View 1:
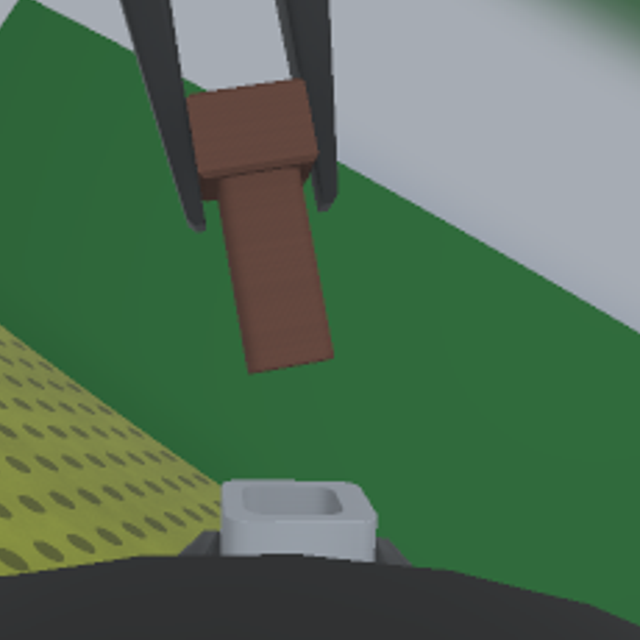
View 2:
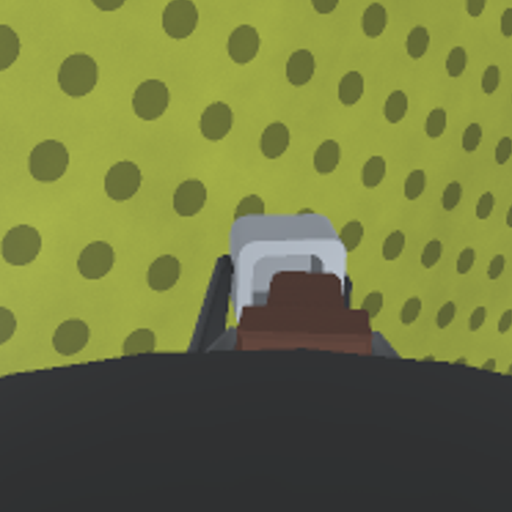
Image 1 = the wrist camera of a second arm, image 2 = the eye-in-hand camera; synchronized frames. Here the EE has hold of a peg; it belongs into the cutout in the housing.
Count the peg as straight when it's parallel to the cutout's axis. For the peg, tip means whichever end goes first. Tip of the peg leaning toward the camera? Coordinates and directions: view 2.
No
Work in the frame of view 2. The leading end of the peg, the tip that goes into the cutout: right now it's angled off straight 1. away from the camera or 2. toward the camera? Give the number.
1
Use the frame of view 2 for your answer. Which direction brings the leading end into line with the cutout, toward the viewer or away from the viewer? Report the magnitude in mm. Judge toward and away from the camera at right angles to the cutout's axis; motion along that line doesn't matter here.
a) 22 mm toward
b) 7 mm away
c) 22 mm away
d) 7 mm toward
b
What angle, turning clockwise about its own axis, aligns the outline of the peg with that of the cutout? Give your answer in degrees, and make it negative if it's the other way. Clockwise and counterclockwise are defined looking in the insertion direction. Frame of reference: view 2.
0
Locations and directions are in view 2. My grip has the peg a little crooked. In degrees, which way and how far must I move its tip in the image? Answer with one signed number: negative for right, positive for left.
7°
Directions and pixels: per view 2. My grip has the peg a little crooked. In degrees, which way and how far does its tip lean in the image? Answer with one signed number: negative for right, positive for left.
-7°
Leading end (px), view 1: (290,366)
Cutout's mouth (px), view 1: (291,499)
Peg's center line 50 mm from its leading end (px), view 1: (242,103)
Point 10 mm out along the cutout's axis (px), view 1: (293,445)
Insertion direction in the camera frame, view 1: [-0.05, 1.00, 0.02]
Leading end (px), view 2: (305,305)
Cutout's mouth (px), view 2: (287,287)
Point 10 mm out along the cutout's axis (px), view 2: (295,306)
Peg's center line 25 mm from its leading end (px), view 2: (303,344)
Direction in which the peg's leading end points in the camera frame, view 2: [0.02, -0.01, 1.00]
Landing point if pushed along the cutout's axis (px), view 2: (286,260)
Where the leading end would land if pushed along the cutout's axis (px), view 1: (284,488)
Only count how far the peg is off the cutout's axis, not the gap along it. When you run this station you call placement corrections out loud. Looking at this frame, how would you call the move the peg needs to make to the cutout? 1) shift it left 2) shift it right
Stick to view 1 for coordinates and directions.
2
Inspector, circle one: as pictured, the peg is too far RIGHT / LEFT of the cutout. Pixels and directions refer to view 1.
Left
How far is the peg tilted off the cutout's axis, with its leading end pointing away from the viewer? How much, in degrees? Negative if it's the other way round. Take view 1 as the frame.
-9
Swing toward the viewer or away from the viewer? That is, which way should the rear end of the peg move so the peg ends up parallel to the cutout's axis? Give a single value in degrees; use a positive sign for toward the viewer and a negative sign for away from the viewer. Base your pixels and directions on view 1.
+9
